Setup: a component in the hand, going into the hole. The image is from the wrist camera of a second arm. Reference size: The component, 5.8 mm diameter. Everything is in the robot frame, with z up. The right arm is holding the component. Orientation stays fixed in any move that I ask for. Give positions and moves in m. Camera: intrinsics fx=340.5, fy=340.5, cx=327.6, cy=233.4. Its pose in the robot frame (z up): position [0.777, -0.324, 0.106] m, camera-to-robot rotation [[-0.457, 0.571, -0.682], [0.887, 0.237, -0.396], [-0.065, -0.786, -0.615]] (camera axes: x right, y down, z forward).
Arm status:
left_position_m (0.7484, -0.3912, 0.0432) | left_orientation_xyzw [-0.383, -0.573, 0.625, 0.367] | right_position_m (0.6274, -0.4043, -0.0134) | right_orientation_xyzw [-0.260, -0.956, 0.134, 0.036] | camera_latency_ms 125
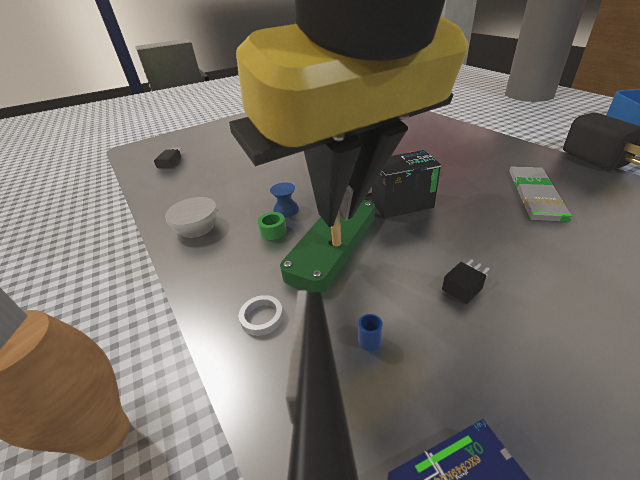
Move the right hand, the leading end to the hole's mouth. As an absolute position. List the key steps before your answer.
Now at (0.6274, -0.4043, -0.0134)
Move by (-0.0025, -0.0037, -0.0011)
x: 0.6274 - 0.0025 = 0.6249
y: -0.4043 - 0.0037 = -0.4080
z: -0.0134 - 0.0011 = -0.0145
Answer: (0.6249, -0.4080, -0.0145)
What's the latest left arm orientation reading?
[-0.383, -0.573, 0.625, 0.367]
